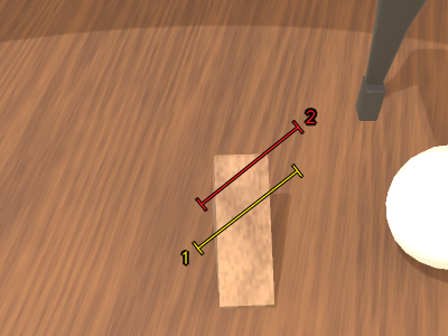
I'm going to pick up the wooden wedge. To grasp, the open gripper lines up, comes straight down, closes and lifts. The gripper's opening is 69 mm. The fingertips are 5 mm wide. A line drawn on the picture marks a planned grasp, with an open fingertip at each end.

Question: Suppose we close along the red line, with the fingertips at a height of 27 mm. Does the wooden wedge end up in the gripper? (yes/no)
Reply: no
